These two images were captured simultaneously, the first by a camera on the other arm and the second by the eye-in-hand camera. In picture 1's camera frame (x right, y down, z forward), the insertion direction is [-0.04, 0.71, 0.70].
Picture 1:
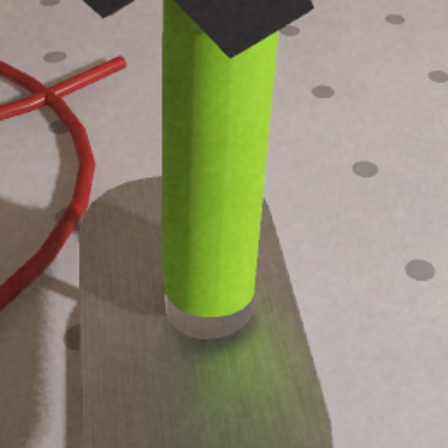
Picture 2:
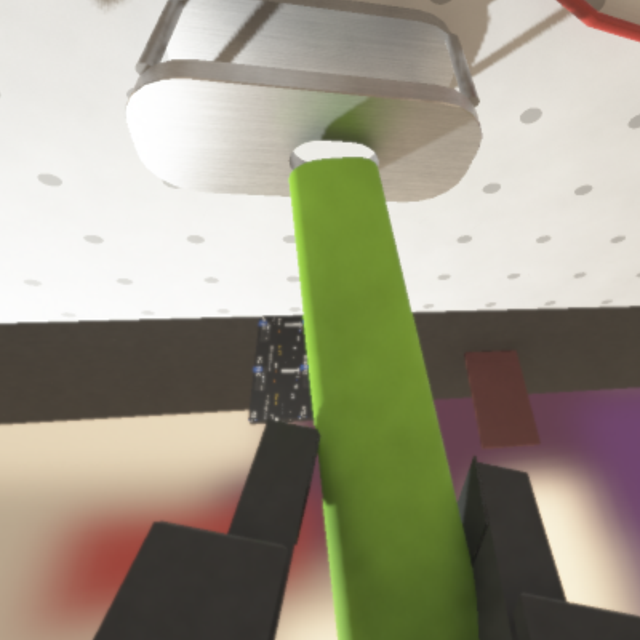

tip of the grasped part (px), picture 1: (207, 277)
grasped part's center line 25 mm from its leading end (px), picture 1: (211, 183)
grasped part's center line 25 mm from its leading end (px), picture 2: (347, 250)
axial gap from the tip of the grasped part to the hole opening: 4.9 mm
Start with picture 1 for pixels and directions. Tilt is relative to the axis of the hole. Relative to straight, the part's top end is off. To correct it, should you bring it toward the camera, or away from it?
toward
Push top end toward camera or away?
toward
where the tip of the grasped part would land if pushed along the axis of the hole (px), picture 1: (208, 291)
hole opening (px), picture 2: (334, 163)
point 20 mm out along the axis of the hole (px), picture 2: (334, 216)
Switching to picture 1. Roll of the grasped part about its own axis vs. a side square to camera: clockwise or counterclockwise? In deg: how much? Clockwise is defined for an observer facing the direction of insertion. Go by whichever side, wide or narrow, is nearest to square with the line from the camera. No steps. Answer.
10° counterclockwise
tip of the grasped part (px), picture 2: (334, 175)
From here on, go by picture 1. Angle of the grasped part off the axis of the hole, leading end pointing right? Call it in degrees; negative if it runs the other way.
-6
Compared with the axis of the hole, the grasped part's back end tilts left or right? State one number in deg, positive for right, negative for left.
6
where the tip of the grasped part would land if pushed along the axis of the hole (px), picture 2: (334, 163)
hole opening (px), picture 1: (208, 291)
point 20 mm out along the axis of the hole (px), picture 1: (202, 230)
